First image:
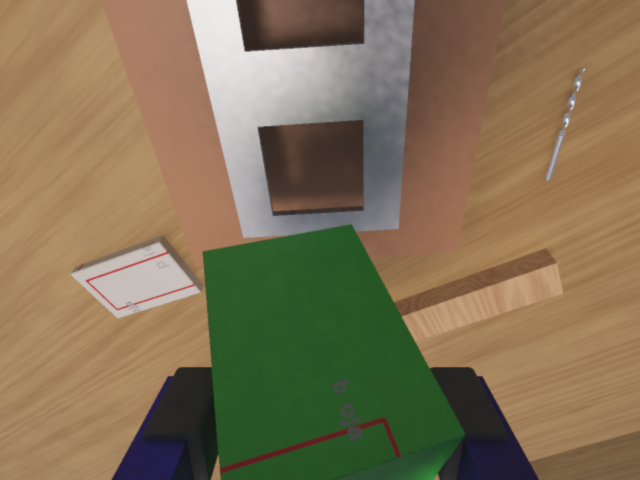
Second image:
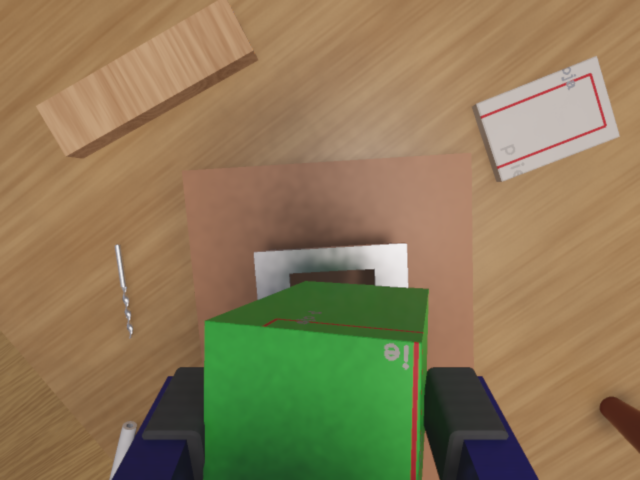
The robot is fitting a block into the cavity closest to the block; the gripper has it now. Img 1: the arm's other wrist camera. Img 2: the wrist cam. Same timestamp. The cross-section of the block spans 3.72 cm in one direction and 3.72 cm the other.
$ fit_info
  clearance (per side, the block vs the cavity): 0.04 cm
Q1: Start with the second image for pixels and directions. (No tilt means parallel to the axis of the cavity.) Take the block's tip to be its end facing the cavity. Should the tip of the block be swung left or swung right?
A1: It should be swung left.
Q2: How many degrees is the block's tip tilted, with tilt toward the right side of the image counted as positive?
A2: 15.0°
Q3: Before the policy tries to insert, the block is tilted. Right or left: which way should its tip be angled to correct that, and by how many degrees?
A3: Left, 15.0 degrees
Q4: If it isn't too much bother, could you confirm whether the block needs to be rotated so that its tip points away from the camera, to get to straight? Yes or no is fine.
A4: No
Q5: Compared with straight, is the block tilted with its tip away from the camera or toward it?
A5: It's tilted with its tip away from the camera.
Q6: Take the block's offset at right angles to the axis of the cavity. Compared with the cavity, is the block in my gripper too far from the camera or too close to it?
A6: It's too close to the camera.
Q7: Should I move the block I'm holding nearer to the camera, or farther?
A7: I should move it farther.
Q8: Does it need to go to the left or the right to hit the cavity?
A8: left
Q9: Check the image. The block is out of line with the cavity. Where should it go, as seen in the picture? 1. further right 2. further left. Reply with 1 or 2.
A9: 2
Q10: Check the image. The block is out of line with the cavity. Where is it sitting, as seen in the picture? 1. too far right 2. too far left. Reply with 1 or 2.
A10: 1
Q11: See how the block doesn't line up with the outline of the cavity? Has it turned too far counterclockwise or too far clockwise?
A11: clockwise
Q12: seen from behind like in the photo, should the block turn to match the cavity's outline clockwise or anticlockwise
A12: anticlockwise
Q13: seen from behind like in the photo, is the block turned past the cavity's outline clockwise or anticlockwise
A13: clockwise
